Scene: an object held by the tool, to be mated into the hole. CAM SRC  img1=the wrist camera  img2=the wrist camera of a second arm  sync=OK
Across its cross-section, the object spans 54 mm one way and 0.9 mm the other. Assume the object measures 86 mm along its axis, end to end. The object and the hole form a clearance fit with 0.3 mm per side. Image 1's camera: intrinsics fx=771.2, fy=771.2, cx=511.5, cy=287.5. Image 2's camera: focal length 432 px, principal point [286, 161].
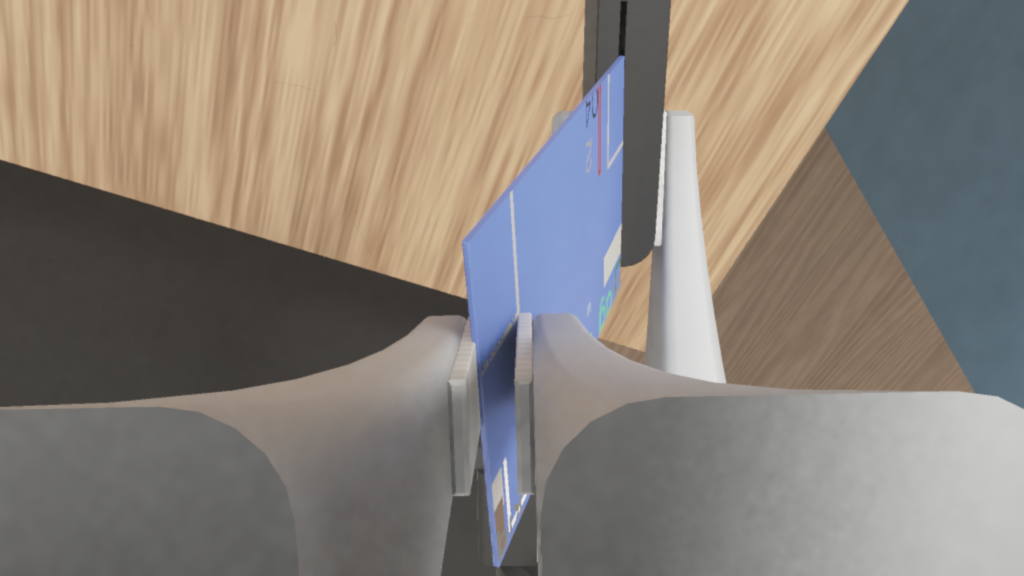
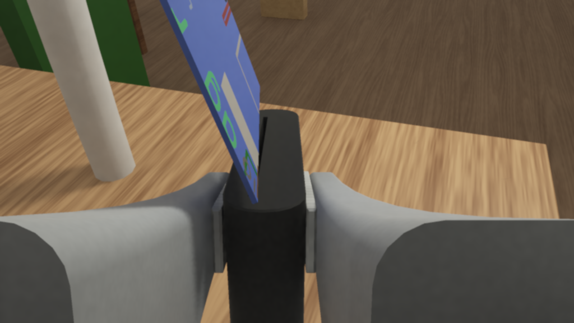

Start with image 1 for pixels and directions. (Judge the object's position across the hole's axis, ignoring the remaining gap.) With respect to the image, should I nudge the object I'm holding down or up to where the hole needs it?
up
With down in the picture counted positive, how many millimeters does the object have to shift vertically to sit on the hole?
-9.6 mm
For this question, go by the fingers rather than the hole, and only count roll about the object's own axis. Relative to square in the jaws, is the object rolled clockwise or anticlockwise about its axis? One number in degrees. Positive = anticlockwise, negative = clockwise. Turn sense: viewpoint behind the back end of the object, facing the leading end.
1.5
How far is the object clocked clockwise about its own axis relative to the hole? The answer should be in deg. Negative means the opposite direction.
-1.4
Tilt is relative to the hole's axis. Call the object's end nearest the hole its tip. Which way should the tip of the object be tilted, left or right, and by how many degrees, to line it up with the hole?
Left, 18.1 degrees
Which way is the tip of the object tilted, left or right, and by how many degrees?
Right, 18.1 degrees
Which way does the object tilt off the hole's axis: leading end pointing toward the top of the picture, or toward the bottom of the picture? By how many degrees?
9.2° up
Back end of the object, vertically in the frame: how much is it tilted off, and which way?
9.2°, down
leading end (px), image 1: [620, 179]
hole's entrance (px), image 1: [618, 130]
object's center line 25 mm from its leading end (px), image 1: [593, 227]
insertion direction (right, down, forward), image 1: [0.01, -0.37, 0.93]
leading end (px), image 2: [257, 130]
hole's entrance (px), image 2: [260, 146]
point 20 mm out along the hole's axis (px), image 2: [258, 63]
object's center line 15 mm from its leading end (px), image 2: [231, 66]
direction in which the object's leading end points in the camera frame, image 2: [0.31, 0.82, 0.49]
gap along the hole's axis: 0.0070 m
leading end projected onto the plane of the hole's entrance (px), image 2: [258, 161]
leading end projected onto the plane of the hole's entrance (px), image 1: [616, 172]
